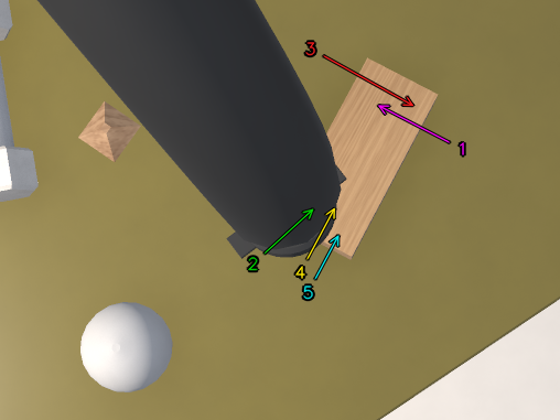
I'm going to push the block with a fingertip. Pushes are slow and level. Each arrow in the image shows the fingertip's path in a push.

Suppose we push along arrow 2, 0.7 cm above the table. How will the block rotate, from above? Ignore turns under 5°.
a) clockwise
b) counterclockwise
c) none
c
